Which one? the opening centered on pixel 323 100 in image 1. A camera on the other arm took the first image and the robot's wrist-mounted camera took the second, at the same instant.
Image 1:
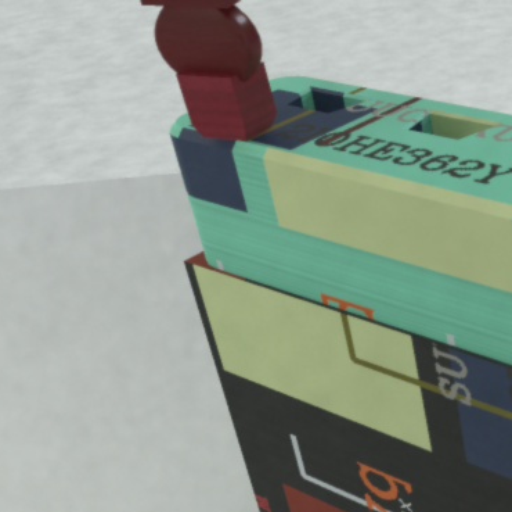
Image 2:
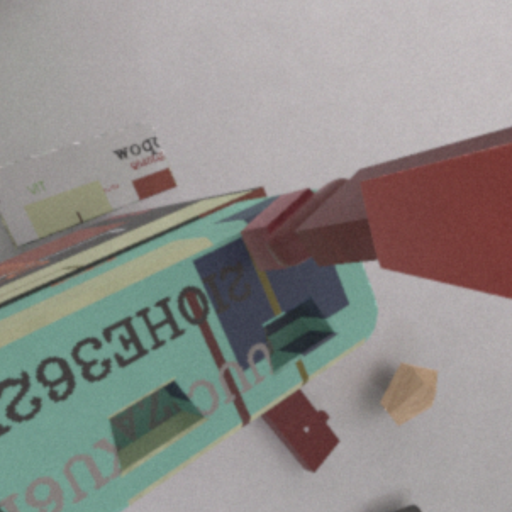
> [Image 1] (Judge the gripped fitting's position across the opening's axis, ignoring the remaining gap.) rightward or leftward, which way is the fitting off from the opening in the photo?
leftward
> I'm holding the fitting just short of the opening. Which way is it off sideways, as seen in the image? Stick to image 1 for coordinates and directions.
Left.
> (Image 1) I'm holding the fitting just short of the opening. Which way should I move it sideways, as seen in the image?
Right.
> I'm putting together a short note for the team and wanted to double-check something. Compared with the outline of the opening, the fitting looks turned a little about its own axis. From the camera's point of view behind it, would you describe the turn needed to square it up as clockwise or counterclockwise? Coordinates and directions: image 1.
Clockwise
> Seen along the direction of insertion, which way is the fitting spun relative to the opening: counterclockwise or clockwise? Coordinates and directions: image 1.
It's spun counterclockwise.
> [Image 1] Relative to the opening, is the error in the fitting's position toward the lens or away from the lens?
Toward the lens
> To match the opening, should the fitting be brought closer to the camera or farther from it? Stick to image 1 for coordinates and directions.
Farther
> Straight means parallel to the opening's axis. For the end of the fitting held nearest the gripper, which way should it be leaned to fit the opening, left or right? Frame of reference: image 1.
right
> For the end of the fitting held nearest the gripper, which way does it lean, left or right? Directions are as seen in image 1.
left
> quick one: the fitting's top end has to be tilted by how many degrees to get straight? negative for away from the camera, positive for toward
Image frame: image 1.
-3°
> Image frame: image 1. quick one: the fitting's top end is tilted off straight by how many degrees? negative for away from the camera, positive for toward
+3°
